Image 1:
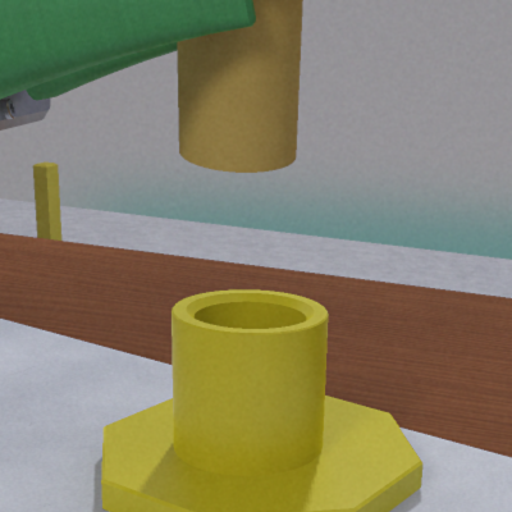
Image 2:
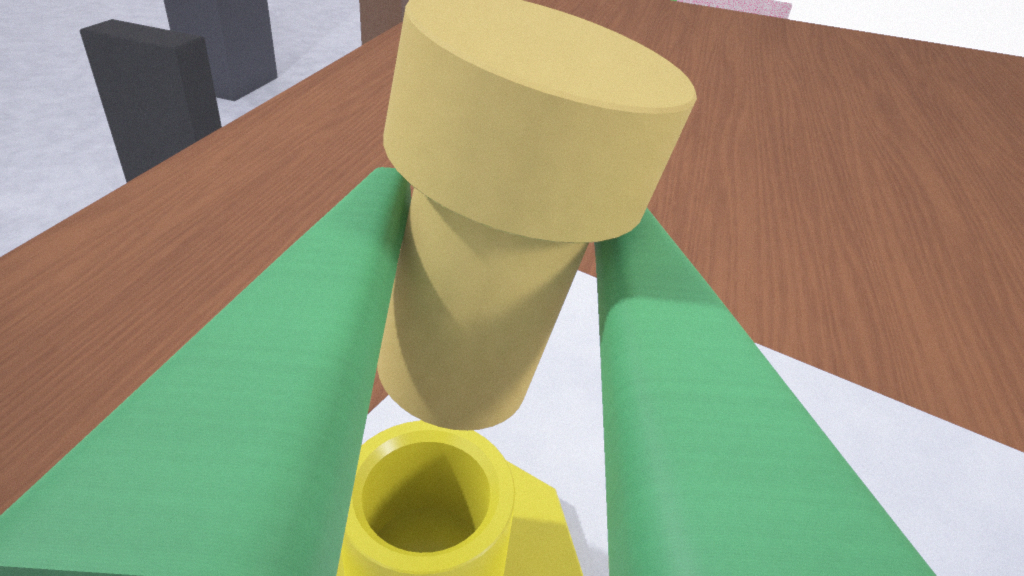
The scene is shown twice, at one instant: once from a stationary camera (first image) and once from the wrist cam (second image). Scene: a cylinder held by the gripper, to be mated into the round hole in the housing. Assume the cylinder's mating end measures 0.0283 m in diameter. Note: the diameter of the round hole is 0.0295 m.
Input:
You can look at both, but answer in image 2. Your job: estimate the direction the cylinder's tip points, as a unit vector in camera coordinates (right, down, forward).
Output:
[-0.27, 0.78, 0.57]
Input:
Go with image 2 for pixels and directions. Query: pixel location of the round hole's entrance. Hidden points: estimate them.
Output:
x=426, y=487
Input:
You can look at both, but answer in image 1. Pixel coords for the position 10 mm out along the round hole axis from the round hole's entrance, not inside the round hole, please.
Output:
x=251, y=273
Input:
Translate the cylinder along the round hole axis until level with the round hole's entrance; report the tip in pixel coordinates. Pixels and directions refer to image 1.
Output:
x=236, y=314
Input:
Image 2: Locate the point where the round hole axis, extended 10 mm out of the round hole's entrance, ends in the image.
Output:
x=427, y=460
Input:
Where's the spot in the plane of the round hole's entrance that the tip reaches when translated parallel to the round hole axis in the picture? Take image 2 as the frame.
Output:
x=447, y=500
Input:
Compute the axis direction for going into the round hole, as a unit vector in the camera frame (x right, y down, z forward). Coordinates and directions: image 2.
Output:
[-0.08, 0.79, 0.61]
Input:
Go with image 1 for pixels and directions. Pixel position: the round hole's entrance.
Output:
x=250, y=309
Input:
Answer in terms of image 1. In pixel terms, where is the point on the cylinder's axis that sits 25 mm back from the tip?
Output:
x=239, y=48
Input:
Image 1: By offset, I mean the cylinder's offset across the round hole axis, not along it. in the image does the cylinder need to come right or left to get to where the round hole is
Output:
right
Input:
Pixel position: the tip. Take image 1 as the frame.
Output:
x=238, y=153
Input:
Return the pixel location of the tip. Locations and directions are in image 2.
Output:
x=453, y=370
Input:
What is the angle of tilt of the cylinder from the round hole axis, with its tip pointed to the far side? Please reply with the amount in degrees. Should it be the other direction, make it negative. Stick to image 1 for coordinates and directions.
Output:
11
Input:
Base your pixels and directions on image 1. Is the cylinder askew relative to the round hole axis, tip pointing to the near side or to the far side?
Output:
far side
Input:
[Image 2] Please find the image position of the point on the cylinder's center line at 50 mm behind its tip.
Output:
x=530, y=123
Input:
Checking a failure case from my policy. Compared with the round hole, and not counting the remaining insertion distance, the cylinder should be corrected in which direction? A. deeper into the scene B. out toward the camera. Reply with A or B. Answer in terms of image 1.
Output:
A
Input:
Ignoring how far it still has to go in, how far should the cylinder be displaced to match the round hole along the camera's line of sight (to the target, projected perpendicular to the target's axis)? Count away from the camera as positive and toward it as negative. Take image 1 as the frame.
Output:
+5 mm
